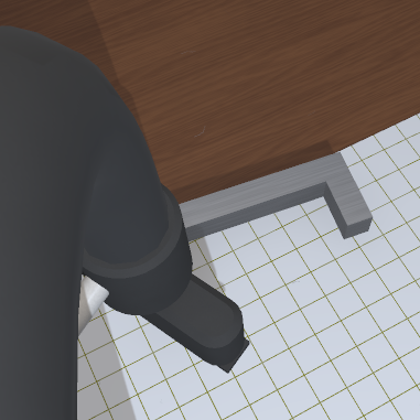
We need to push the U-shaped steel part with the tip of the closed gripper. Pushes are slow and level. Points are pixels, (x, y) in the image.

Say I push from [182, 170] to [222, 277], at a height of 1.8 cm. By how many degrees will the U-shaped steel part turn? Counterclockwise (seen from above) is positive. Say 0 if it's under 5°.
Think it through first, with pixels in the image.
In the image, it goes mostly down.
The center of mass is at [253, 212].
The push's line passes left of the center of mass.
Pushing down, left of the center of mass, turns it counterclockwise.
Answer: 37
